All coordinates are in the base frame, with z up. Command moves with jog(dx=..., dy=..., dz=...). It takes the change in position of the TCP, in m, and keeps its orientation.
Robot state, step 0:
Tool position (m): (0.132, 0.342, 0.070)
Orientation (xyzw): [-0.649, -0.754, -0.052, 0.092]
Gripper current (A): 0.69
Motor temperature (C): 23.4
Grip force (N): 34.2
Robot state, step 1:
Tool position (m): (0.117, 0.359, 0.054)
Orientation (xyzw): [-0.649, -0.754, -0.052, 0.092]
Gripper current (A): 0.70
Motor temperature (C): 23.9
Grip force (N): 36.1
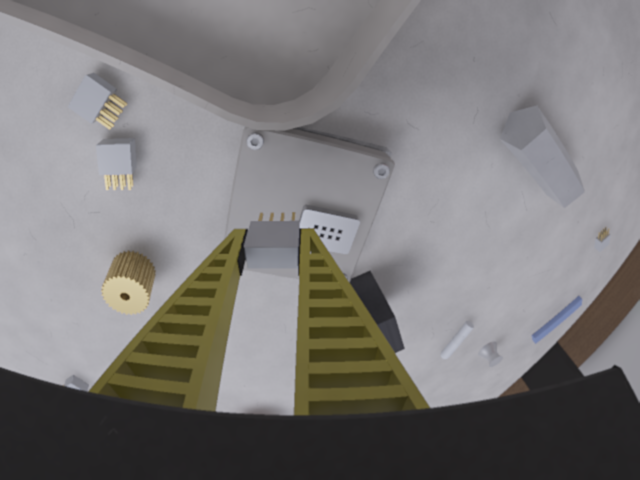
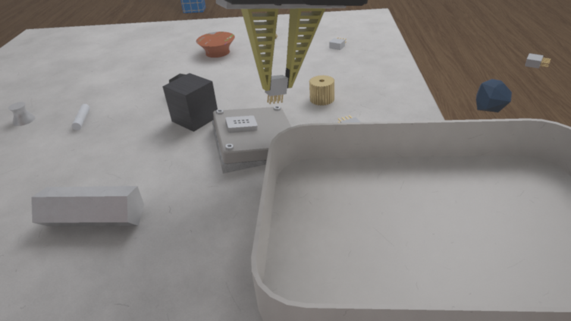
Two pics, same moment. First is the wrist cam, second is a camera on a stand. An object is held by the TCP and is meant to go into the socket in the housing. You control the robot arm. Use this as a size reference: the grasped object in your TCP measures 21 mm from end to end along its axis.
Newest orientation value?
[-0.649, -0.754, -0.052, 0.092]
